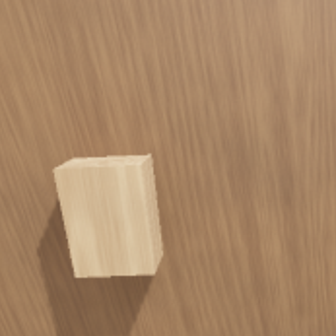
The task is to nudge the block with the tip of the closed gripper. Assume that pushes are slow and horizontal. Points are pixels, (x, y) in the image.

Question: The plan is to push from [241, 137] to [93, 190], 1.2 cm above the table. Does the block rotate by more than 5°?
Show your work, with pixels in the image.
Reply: In the image, it goes mostly left.
The center of mass is at [113, 215].
The push's line passes above the center of mass.
Pushing left, above the center of mass, turns it counterclockwise.
Answer: Yes
